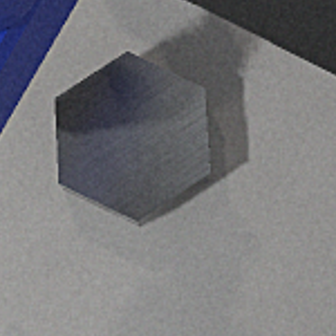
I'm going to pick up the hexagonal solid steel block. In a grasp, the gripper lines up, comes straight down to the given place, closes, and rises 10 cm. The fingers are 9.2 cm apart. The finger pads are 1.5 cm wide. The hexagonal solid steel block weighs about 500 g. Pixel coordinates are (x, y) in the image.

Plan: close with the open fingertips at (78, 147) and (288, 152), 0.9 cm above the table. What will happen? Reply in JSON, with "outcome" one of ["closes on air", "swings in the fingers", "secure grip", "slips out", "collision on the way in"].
{"outcome": "collision on the way in"}
